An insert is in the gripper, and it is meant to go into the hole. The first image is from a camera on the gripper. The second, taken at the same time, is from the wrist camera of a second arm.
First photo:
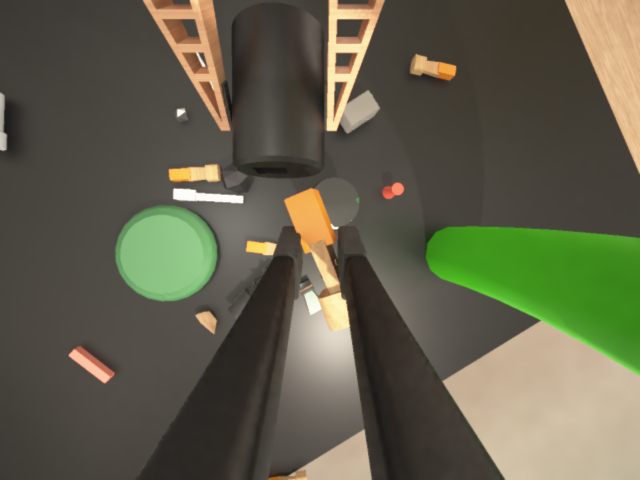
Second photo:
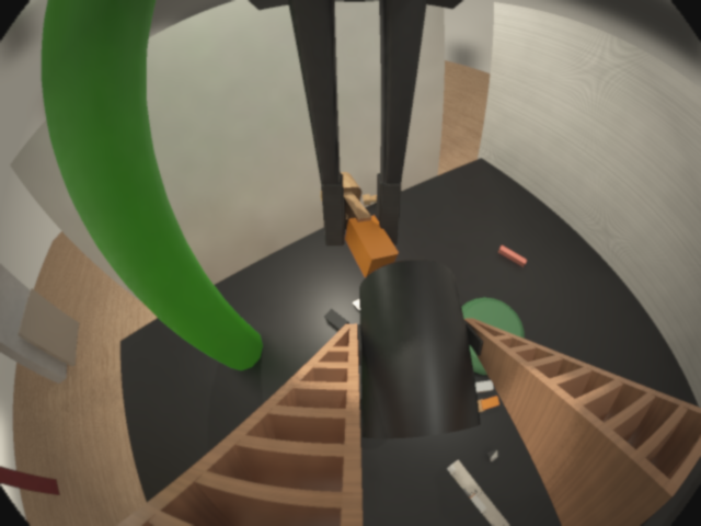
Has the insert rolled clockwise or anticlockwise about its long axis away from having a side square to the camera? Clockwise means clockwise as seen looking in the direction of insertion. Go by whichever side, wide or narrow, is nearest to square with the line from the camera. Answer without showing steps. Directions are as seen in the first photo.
anticlockwise
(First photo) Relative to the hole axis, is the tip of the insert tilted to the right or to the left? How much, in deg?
left, 21.2°
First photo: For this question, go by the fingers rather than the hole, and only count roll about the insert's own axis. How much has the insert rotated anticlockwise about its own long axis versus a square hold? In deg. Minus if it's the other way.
+10.9
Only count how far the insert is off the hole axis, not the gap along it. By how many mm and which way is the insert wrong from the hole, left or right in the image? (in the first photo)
13.0 mm right
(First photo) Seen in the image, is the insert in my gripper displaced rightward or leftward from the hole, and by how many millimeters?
Rightward, 13.0 mm
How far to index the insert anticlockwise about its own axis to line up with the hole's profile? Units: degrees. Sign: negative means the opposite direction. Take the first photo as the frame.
-10.9
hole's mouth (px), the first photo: [271, 171]
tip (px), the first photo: [301, 194]
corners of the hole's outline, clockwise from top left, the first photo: [252, 167], [285, 167], [289, 174], [258, 174]
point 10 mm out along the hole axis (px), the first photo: [271, 194]
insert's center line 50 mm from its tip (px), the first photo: [342, 299]
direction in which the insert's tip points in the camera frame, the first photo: [-0.36, -0.93, -0.03]
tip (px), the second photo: [381, 266]
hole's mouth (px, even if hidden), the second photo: [414, 284]
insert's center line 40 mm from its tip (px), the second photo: [347, 207]
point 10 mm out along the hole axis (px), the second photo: [411, 264]
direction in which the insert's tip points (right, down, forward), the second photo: [0.37, 0.75, -0.55]
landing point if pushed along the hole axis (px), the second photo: [383, 286]
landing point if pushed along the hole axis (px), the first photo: [301, 171]
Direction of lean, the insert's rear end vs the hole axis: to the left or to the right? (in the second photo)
left
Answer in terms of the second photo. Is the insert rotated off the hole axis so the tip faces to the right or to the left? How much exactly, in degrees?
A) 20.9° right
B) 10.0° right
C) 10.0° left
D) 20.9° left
A
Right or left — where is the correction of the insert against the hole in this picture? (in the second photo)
Right
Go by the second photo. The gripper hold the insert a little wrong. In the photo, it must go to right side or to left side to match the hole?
Right side
